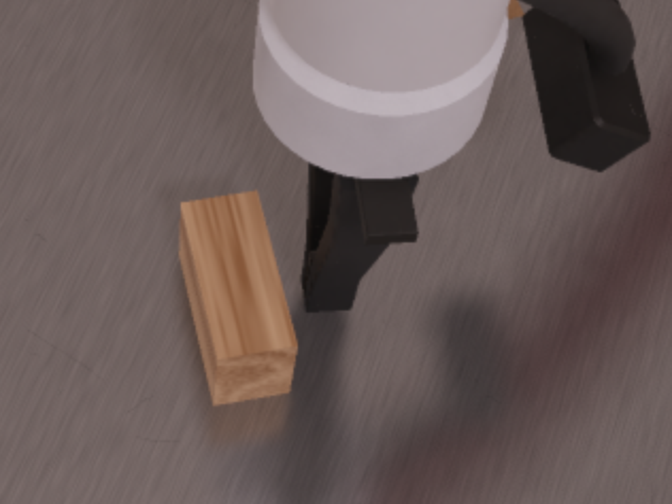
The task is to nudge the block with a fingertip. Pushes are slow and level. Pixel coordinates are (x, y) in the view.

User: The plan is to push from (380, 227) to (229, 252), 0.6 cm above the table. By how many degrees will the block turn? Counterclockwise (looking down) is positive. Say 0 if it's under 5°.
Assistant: 28
